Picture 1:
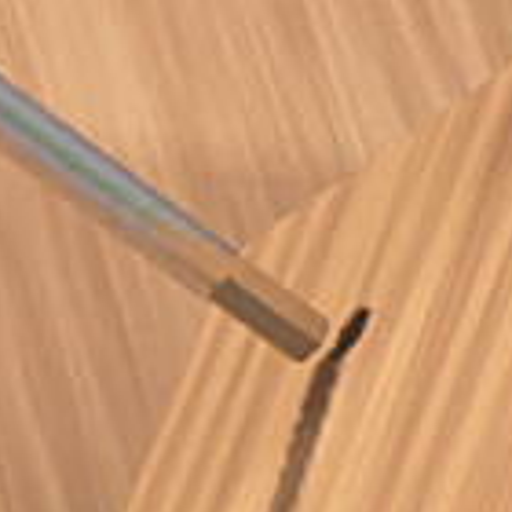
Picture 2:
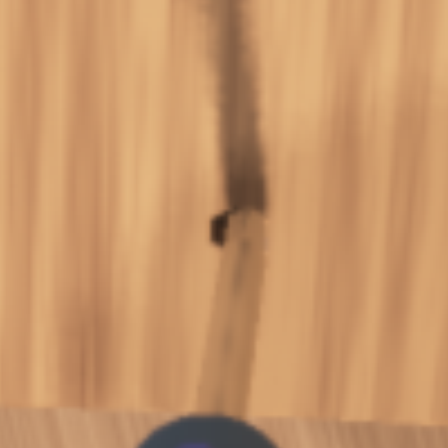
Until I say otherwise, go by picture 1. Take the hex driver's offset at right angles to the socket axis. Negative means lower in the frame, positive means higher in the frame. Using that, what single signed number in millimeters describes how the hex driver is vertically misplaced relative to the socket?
-2.3 mm

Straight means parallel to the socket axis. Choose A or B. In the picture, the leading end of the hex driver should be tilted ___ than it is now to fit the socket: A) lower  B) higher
B

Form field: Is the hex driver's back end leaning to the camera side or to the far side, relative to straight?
The back end leans 2° to the camera side.

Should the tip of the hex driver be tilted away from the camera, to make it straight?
No
